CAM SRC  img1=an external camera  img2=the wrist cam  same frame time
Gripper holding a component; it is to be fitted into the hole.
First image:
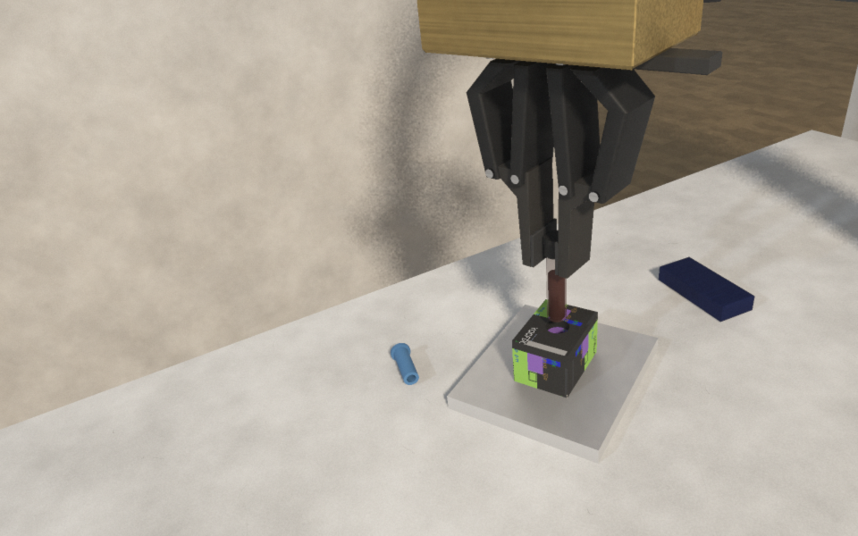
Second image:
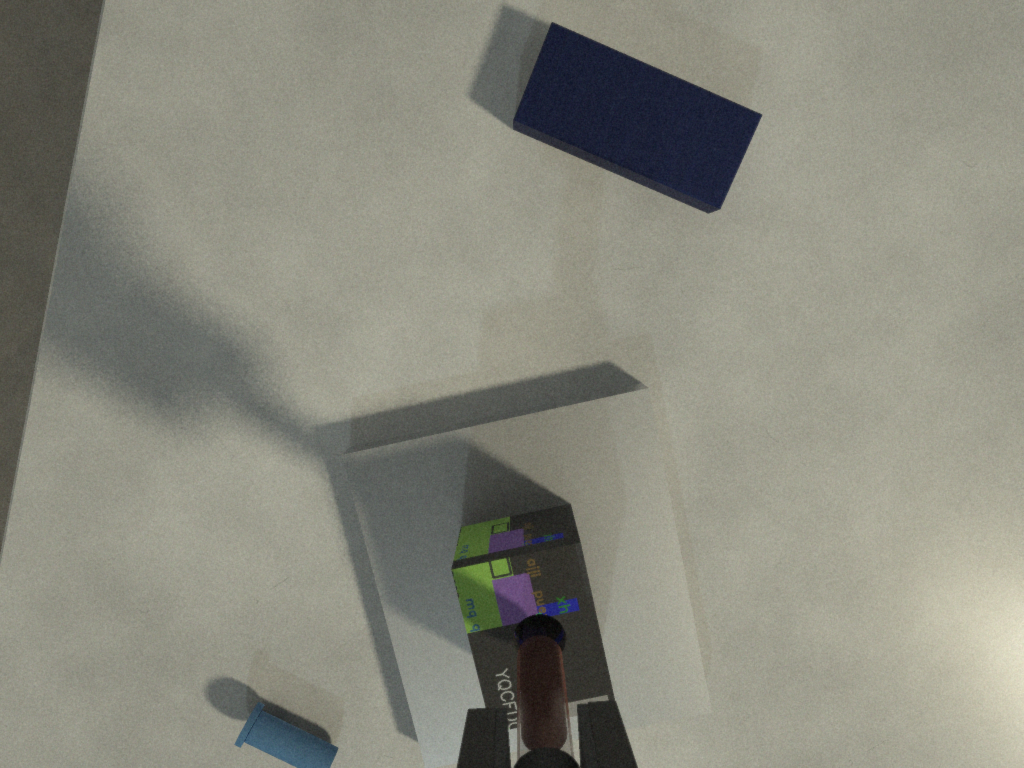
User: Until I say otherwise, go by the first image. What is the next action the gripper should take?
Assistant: It's lined up and straight, so push it straight in.
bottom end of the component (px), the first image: (556,317)
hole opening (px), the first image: (557,326)
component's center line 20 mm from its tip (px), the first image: (556,285)
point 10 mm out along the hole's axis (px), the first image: (557,311)
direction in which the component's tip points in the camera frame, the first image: [0.11, 0.86, 0.50]
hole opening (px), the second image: (539,639)
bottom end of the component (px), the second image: (539,654)
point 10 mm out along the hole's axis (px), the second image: (541,662)
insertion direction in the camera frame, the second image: [0.00, -0.15, 0.99]
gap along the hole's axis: 6.1 mm
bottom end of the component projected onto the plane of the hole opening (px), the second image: (538,640)
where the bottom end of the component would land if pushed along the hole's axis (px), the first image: (556,326)
